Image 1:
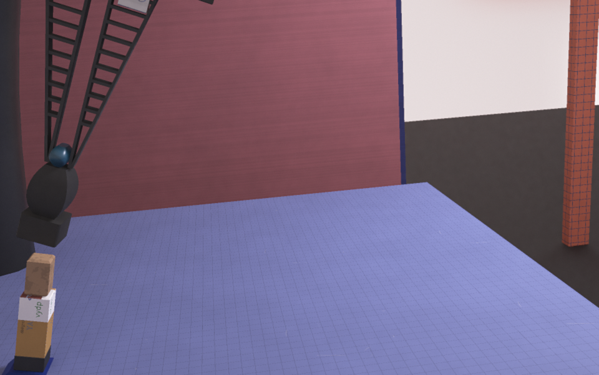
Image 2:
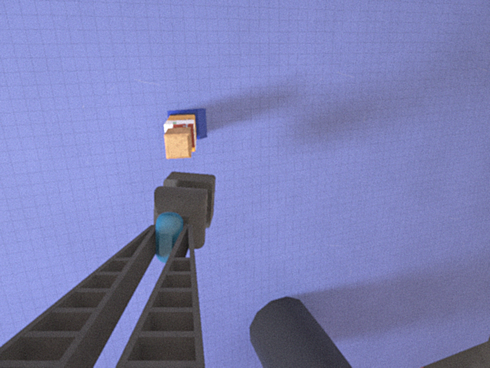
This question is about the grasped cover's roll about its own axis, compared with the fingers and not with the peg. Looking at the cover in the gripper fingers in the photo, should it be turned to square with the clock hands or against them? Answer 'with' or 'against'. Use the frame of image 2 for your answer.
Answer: against

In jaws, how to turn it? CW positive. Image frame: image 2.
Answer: -6°

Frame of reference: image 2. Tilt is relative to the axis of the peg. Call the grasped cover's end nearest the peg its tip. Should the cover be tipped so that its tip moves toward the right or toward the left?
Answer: Its tip should move toward the left.

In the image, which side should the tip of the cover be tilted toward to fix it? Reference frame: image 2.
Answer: Left

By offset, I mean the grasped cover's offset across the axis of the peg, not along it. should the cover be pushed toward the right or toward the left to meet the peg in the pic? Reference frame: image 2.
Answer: toward the left

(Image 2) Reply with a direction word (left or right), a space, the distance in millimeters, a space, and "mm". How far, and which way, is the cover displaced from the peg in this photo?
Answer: right 12 mm

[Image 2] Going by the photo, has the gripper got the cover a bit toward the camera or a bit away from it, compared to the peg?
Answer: A bit away from the camera, 25 mm.

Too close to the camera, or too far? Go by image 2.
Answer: Too far.

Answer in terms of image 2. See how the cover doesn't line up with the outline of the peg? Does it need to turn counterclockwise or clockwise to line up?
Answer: counterclockwise
